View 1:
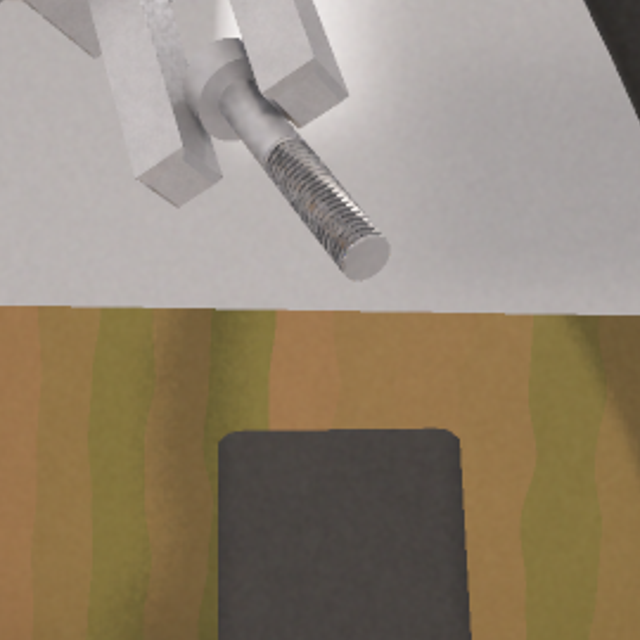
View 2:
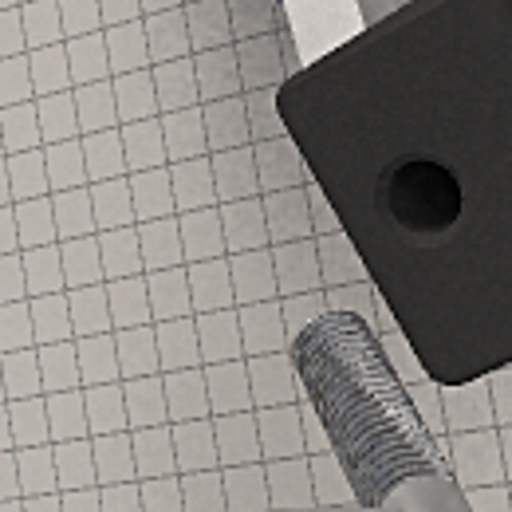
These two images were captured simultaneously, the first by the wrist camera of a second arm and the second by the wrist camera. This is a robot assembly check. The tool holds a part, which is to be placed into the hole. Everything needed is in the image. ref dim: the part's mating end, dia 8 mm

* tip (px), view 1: (367, 259)
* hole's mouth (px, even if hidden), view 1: (363, 464)
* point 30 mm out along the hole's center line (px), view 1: (355, 253)
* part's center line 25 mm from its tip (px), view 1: (293, 167)
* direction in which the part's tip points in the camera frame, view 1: [0.40, 0.68, -0.61]
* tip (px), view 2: (331, 344)
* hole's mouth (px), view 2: (421, 200)
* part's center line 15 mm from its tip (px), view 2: (376, 432)
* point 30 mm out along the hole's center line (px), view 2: (329, 292)
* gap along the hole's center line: 30.9 mm
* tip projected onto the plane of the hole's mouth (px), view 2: (425, 242)
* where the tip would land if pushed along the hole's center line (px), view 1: (375, 471)

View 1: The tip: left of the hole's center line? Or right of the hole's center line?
right

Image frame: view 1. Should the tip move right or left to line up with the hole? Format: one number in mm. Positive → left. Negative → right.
1.5

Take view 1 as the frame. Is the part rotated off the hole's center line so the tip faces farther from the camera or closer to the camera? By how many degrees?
25° closer

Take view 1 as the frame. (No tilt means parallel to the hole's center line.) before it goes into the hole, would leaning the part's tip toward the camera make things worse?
yes

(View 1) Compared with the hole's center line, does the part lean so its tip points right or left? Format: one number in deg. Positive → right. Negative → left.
26

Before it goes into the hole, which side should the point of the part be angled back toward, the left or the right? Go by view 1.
It should be angled back toward the left.

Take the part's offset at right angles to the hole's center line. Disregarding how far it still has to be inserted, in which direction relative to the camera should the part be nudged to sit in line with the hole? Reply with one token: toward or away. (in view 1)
toward

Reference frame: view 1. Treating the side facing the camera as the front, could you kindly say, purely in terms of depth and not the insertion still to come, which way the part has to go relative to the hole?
Toward the front
